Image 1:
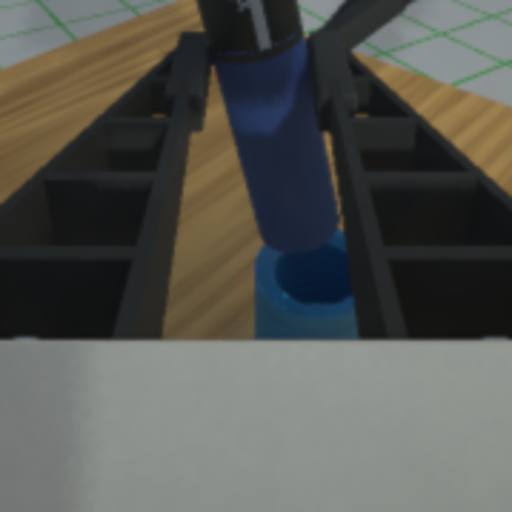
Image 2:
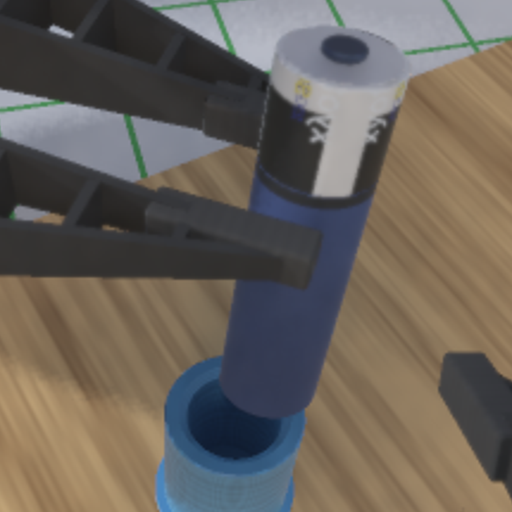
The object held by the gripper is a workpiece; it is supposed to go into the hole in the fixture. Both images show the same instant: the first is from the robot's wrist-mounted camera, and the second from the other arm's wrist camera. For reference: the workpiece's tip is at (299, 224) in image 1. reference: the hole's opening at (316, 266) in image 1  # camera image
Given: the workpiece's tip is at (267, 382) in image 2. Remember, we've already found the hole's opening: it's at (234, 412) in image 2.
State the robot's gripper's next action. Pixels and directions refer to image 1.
Tilt the workpiece's rear end 12° to the right, pivoting on its tip. Move the workpiece 4.2 mm to the right and 4.2 mm toward the viewer. Then push it straight in.
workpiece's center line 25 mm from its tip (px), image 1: (277, 131)
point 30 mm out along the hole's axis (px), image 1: (322, 154)
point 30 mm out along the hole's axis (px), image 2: (247, 323)
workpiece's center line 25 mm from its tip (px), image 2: (290, 282)
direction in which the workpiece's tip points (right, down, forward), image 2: [-0.08, 0.68, 0.73]
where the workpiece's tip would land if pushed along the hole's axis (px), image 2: (263, 404)
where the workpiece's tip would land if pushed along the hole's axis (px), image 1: (298, 251)
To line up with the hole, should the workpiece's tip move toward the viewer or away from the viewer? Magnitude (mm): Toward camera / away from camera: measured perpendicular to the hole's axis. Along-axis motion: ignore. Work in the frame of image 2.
3.0 mm toward
